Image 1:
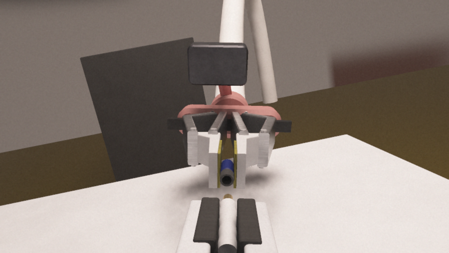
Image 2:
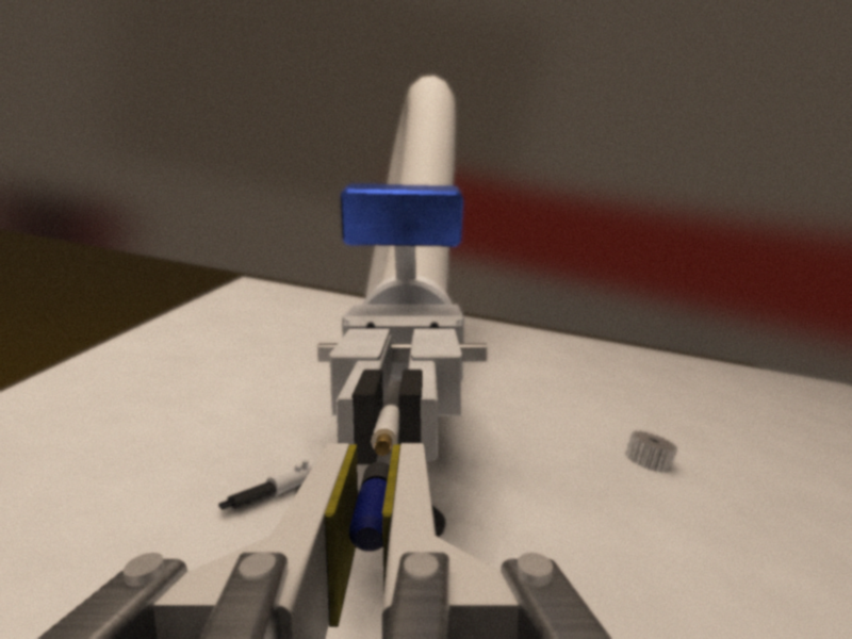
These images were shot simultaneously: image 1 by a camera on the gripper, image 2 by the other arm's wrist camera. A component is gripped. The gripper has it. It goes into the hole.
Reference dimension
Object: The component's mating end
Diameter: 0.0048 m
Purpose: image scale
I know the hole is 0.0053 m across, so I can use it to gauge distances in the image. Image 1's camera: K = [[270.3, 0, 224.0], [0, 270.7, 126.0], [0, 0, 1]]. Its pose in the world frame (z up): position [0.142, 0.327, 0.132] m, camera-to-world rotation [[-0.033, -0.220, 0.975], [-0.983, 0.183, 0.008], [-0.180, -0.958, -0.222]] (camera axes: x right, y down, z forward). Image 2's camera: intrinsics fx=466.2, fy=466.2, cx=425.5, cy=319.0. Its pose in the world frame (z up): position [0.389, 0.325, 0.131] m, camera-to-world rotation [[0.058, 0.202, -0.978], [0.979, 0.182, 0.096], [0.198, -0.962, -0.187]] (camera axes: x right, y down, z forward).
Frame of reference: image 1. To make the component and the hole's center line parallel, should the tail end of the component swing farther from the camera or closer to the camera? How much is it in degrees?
closer, 6°

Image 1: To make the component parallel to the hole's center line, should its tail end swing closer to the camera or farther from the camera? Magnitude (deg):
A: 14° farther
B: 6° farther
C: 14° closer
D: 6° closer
D

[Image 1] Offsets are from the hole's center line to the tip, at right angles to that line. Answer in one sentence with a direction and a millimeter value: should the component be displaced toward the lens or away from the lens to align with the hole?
It should be displaced 1.1 mm toward the lens.

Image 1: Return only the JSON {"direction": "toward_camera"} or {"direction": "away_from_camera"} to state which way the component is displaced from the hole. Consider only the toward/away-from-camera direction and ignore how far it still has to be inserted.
{"direction": "away_from_camera"}

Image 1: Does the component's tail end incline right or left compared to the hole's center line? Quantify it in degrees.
0°
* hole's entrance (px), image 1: [226, 180]
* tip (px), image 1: [228, 197]
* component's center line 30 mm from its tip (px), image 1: [227, 242]
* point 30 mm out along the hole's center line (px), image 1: [225, 208]
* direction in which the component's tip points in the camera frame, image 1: [0.02, -0.34, 0.94]
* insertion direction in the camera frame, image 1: [0.03, -0.24, 0.97]
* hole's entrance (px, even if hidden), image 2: [379, 476]
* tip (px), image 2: [382, 448]
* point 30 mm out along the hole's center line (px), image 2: [389, 426]
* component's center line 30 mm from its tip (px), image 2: [389, 418]
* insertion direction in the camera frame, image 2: [0.00, 0.18, -0.98]
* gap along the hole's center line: 17.7 mm
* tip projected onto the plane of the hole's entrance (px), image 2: [376, 480]
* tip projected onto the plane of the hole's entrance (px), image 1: [228, 182]
